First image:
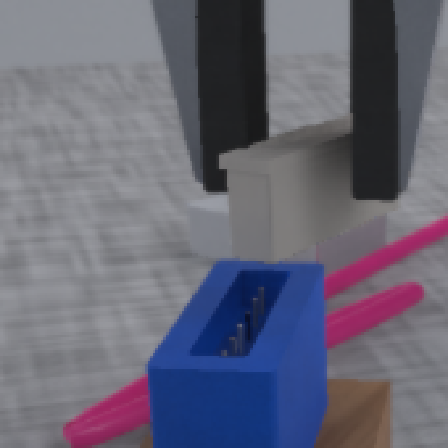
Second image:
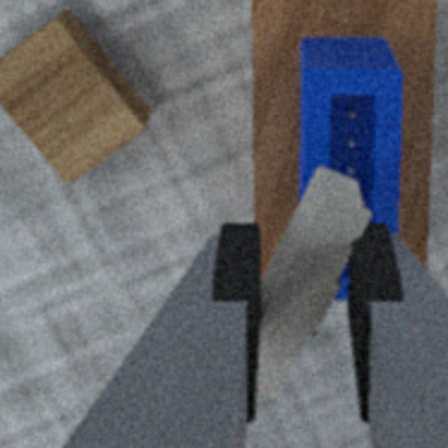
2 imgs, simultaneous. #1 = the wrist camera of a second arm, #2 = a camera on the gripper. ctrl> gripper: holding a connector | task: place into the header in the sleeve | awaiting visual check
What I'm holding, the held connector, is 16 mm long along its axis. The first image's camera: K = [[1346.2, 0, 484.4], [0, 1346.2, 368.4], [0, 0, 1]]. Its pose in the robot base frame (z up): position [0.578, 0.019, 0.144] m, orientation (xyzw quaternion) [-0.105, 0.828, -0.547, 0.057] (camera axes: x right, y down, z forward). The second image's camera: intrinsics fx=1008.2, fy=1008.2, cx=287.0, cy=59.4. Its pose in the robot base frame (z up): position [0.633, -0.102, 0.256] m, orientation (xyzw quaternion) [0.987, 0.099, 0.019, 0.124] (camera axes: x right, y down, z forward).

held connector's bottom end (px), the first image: x=321, y=231
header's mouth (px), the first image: x=243, y=309
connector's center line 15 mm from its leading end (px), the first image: x=317, y=142
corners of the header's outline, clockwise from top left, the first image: x=240, y=269, x=291, y=271, x=247, y=357, x=187, y=355
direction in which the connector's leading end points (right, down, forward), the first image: [0.00, 0.93, 0.37]
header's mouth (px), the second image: x=351, y=188
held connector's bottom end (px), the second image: x=295, y=258
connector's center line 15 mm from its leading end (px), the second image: x=298, y=296
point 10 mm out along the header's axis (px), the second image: x=355, y=207
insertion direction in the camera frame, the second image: [-0.01, -0.25, 0.97]
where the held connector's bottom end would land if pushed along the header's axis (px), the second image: x=294, y=235
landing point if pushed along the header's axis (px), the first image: x=322, y=291
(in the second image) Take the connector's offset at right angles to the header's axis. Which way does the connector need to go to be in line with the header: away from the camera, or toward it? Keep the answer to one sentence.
It needs to go toward the camera.
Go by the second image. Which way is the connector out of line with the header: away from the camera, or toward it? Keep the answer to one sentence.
It is out of line away from the camera.
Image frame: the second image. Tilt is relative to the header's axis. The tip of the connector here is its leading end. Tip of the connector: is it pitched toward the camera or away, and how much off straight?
Toward, 2°
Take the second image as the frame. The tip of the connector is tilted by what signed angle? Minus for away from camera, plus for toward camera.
+2°
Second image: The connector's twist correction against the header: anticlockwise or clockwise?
The twist correction is anticlockwise.
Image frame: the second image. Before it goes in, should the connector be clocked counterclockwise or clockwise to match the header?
counterclockwise
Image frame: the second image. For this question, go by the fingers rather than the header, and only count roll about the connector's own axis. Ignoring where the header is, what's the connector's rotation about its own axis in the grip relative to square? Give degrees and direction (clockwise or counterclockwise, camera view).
25° clockwise
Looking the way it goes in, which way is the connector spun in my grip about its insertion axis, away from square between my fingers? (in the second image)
Clockwise
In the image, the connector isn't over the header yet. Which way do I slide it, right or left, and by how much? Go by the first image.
Left, 13.3 mm
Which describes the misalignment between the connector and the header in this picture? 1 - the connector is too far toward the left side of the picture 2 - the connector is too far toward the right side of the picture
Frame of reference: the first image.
2
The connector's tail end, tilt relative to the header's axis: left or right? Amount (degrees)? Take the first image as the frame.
left, 1 degree
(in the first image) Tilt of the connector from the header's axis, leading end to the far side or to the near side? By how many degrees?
near side, 2 degrees
